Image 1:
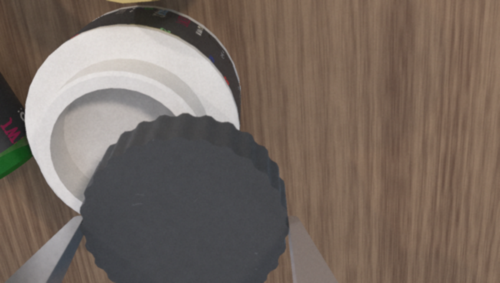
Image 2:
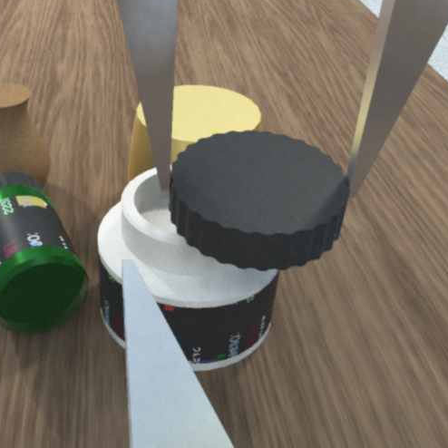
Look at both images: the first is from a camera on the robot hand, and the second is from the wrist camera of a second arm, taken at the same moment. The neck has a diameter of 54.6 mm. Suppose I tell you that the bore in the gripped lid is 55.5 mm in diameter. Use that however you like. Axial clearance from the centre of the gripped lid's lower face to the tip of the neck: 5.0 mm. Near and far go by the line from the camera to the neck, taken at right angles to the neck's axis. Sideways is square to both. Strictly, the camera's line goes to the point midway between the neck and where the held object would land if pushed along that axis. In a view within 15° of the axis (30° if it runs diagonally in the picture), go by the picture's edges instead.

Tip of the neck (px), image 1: (121, 155)
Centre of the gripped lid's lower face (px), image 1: (190, 200)
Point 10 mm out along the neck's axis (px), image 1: (114, 169)
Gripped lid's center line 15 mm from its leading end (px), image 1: (184, 229)
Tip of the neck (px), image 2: (191, 199)
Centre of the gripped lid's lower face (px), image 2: (253, 211)
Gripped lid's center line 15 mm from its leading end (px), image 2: (257, 178)
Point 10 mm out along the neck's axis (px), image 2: (192, 177)
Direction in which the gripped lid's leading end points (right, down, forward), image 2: [0.04, 0.81, 0.59]
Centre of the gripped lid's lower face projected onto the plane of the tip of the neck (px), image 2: (251, 222)
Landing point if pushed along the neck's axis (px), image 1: (191, 193)
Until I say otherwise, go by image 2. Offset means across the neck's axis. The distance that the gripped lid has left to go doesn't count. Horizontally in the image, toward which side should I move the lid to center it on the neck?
The left.
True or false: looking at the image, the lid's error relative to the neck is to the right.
True
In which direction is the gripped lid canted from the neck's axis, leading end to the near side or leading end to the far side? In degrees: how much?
Far side, 3.1 degrees
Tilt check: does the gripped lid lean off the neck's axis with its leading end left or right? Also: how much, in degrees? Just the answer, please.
Right, 0.1 degrees
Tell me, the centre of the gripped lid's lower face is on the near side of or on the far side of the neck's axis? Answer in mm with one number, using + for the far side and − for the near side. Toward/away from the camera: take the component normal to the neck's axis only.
-10.6
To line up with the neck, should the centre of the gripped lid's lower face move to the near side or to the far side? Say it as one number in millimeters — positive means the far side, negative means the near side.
10.6
